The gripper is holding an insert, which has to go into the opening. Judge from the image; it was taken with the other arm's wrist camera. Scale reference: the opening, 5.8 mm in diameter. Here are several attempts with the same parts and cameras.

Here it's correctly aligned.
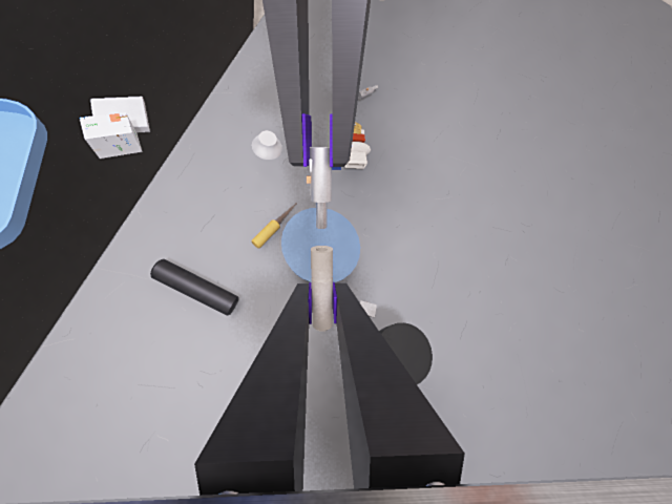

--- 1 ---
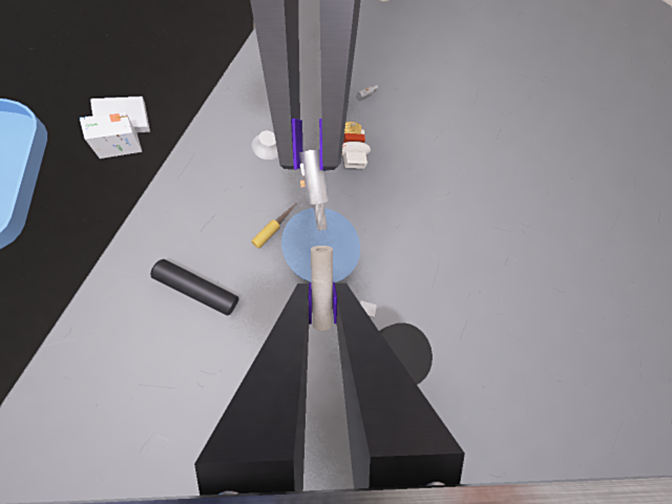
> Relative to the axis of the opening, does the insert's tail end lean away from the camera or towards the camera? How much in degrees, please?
Away, 4°

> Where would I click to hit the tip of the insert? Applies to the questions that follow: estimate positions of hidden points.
[322, 229]

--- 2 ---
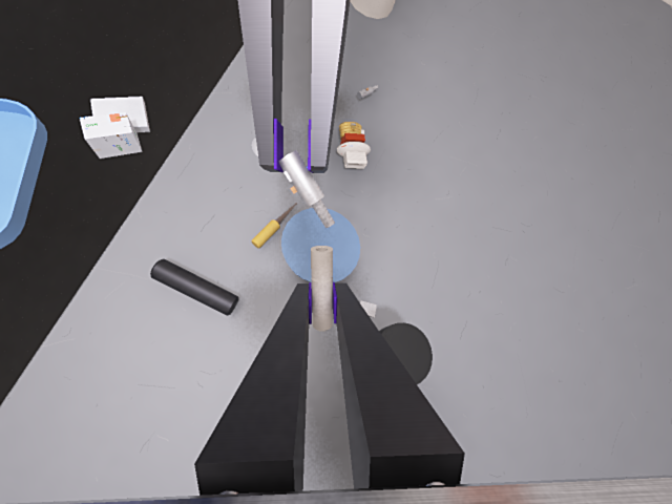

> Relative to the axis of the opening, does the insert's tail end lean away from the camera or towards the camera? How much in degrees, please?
Away, 4°

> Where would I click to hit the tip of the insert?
[330, 225]

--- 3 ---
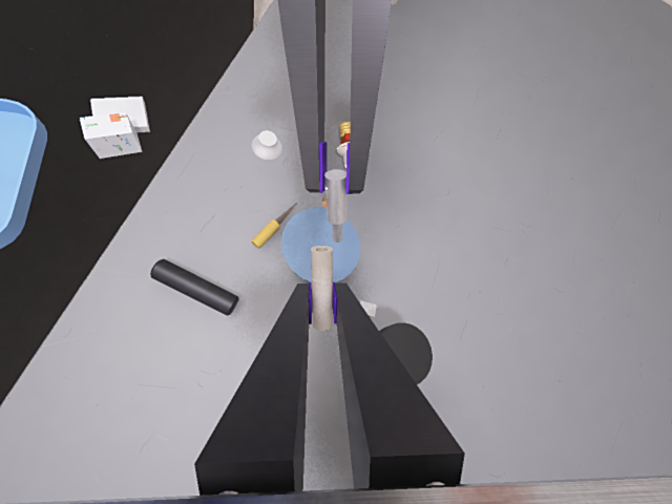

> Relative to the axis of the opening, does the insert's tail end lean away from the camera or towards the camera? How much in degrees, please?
Towards, 20°

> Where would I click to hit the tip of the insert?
[337, 239]

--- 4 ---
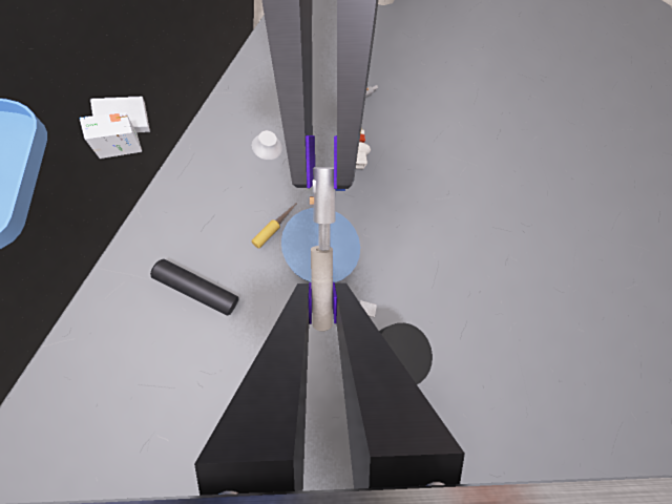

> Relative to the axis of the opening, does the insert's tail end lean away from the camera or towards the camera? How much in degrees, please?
Away, 2°

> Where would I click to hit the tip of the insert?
[324, 248]

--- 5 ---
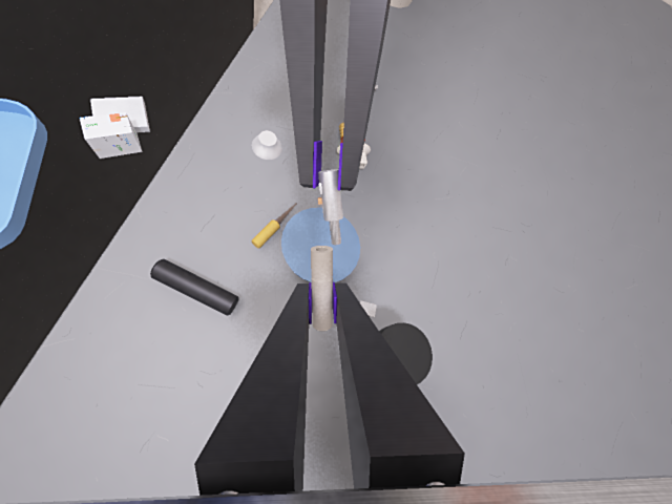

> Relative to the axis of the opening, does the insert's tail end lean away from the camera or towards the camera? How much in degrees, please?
Away, 2°

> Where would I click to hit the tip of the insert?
[336, 243]
